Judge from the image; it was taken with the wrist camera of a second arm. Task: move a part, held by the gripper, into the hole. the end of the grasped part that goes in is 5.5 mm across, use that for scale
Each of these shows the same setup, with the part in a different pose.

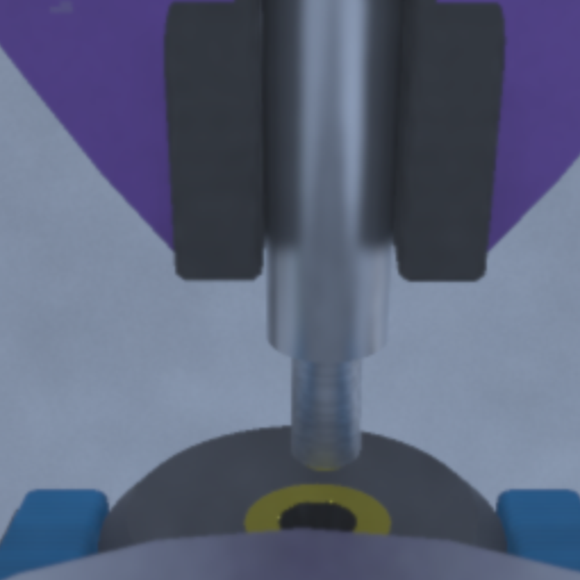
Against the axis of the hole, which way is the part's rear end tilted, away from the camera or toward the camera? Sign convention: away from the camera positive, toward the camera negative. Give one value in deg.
-3

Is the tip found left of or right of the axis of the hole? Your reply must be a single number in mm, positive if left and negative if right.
-1

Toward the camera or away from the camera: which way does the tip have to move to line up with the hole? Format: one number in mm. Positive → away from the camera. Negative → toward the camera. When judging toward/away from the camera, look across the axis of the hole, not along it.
-4

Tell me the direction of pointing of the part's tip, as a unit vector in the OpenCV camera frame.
[0.00, 0.83, 0.56]

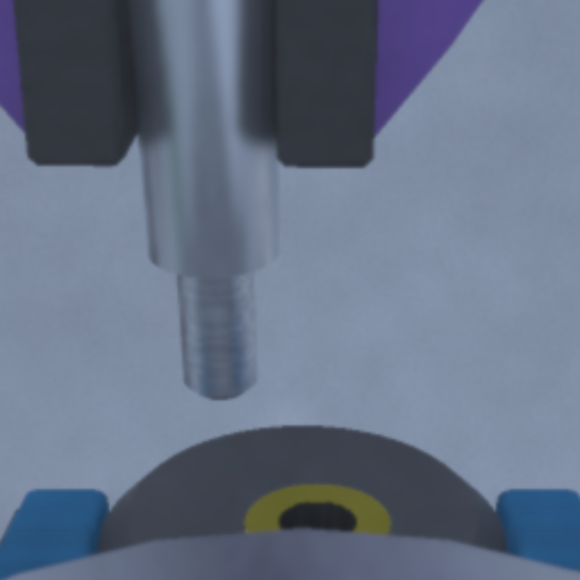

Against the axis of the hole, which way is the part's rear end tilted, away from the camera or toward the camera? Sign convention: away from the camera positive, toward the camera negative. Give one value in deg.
-4

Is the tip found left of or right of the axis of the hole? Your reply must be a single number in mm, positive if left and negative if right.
7

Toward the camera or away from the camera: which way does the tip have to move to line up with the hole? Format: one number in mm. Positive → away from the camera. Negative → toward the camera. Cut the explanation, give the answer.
0

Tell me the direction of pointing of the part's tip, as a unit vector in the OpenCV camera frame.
[0.01, 0.81, 0.58]

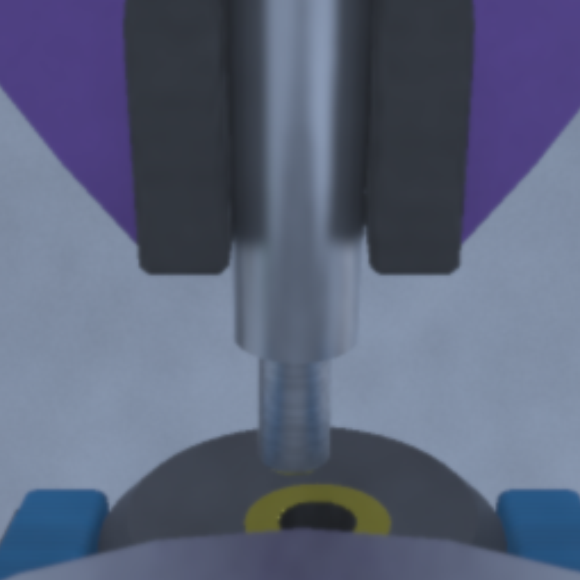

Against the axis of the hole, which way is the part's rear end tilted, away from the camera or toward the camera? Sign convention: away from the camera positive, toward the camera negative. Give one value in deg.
-2

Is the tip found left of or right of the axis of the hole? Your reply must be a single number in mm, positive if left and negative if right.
2

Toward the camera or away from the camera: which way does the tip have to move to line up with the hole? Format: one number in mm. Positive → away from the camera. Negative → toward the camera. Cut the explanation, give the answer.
-1

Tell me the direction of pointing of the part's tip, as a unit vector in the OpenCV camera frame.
[-0.02, 0.84, 0.55]

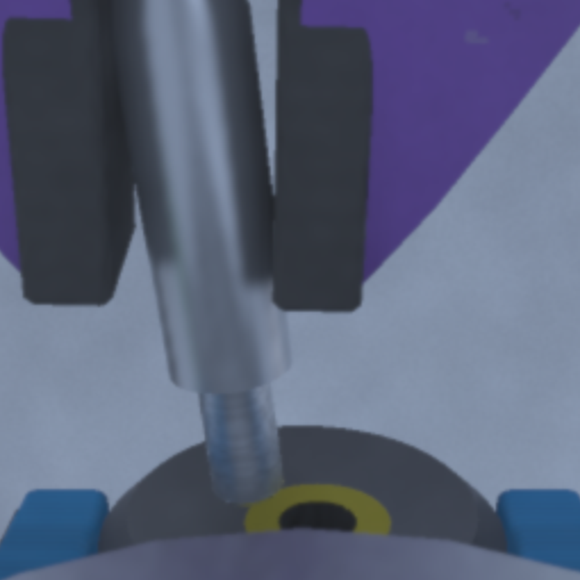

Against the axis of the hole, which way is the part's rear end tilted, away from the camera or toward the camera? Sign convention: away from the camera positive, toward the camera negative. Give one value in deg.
1

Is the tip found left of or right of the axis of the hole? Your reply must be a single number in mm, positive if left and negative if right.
5

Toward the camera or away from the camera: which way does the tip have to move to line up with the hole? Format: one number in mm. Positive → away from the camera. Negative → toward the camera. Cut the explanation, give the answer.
0

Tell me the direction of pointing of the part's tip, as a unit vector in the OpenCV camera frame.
[0.11, 0.85, 0.51]

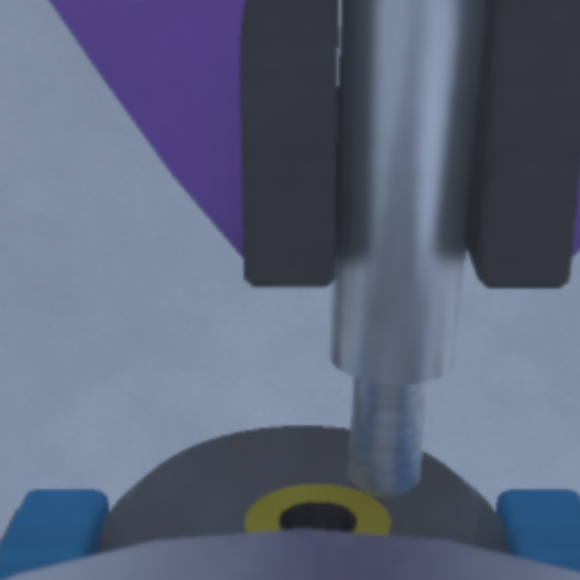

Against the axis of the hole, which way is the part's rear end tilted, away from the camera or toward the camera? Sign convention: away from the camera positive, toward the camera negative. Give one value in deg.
-1

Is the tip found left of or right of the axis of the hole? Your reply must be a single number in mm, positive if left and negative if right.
-5

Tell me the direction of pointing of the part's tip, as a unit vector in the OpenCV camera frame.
[-0.02, 0.84, 0.54]

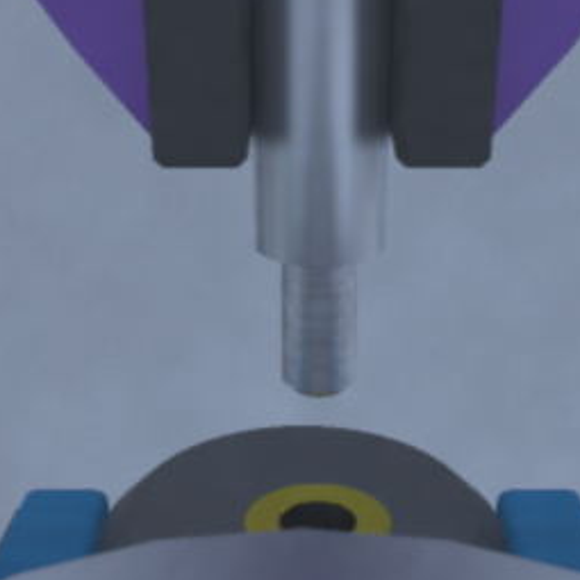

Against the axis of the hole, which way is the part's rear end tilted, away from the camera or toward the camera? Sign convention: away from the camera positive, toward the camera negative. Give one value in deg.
0

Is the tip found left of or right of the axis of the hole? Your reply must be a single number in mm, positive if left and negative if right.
0

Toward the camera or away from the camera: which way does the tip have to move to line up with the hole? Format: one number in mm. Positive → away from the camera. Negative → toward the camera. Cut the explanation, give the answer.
0

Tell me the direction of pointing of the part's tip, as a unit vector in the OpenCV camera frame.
[0.00, 0.85, 0.52]

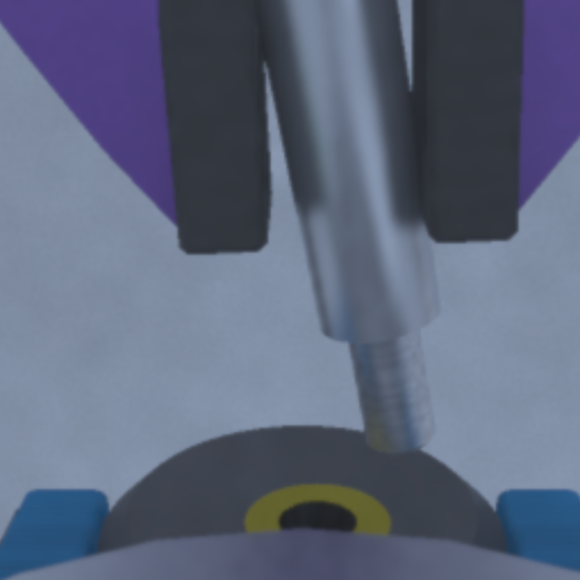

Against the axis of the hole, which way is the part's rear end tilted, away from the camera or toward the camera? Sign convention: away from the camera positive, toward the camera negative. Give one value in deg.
-1

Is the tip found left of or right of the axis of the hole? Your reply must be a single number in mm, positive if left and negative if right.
-6

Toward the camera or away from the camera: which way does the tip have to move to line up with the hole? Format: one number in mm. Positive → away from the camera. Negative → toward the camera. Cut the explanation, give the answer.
-3

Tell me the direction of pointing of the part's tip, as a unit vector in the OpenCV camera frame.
[0.19, 0.84, 0.51]

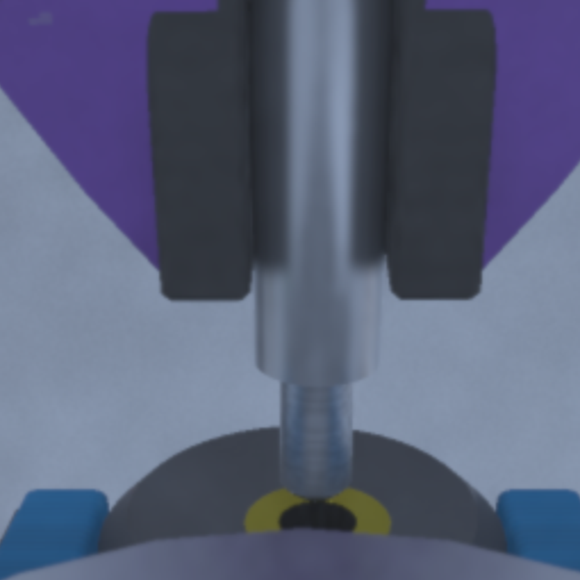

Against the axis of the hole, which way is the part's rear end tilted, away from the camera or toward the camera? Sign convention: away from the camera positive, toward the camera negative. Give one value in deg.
0

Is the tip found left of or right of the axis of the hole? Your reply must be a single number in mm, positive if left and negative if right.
0

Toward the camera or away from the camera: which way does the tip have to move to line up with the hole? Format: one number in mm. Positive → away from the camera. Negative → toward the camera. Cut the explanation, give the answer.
0

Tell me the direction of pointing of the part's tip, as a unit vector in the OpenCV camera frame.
[-0.01, 0.85, 0.52]
